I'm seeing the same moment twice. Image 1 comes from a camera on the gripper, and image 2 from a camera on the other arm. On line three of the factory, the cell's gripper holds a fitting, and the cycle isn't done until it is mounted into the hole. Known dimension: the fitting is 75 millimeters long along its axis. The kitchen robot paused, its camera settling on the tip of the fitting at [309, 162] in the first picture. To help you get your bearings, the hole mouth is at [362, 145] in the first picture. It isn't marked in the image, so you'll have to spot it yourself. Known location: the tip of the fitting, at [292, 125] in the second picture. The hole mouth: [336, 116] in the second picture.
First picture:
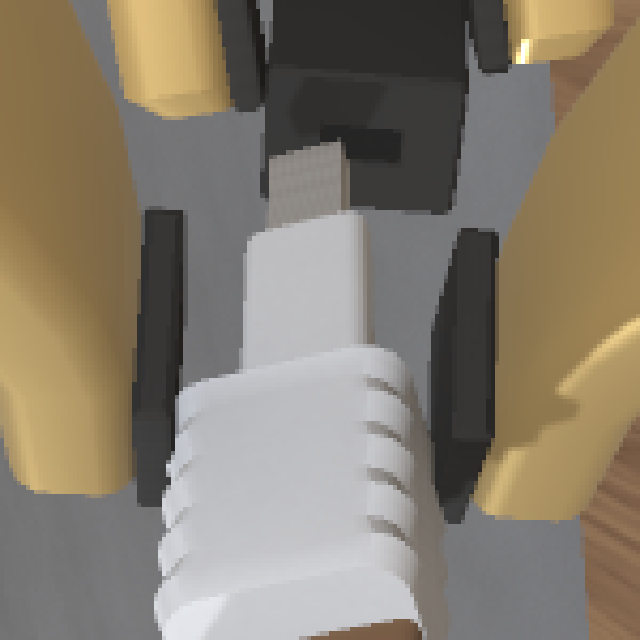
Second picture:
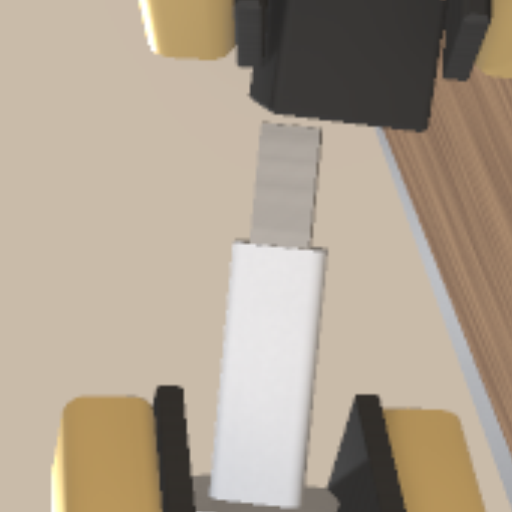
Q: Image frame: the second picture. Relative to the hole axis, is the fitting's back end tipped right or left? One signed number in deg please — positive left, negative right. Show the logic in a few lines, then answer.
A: Leading end at [292, 125]
30 mm back along its center line: [260, 457]
If it were straight, that would be at [245, 449]
The difference has a component of 16.0 px right
At about 11.05 px/mm, that's 16.0 / 11.05 = 1.4 mm
Its back end leans asin(1.4 / 30) = 3° that way, so its leading end points left
Answer: -3
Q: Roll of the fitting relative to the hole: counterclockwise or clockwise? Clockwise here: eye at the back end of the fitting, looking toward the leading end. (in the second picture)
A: counterclockwise
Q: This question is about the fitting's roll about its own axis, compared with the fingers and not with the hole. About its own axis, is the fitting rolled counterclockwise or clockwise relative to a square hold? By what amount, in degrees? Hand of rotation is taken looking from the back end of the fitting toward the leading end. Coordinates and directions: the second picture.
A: counterclockwise, 19 degrees
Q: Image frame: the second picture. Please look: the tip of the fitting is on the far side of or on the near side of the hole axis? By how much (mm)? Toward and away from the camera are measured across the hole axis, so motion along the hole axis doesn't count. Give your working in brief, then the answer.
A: The second picture: leading end at [292, 125], hole at [336, 116]
The first picture: leading end at [309, 162], hole at [362, 145]
Let g be the gap along the axis, d the offset away from the second picture's camera, and s the offset to the right in the second picture
s ≈ -3.7 mm
In the second picture it looks 1.4 mm out along the axis: 1.0 g - 0.09 d = 1.4
In the first picture it looks 1.3 mm out along the axis: 0.56 g + 0.81 d - 0.15 s = 1.3
Solving: g = 1.4 mm, d = 0.0 mm
Answer: 0.0 mm
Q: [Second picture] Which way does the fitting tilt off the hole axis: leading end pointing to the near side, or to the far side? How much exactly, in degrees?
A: far side, 4 degrees
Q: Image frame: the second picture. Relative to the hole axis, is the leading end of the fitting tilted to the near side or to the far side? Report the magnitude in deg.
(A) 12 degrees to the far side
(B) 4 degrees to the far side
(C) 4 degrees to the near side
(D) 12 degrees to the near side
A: B
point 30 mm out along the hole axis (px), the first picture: [350, 423]
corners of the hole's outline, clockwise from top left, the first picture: [324, 126], [403, 132], [399, 164], [321, 158]
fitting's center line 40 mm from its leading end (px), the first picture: [307, 516]
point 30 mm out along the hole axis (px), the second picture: [288, 439]
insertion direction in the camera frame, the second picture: [0.15, -0.98, -0.12]
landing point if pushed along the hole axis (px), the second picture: [294, 109]
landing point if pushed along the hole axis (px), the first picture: [310, 151]
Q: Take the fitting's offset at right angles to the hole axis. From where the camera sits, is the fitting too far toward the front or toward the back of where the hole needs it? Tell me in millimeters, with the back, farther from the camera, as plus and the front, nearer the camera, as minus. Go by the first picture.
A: +0.7 mm
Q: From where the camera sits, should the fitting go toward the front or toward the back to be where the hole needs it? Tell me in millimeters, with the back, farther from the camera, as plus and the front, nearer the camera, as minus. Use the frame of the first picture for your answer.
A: -0.7 mm
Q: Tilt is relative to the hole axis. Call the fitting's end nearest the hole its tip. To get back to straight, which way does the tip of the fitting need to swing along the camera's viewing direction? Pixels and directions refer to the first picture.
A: Toward the camera
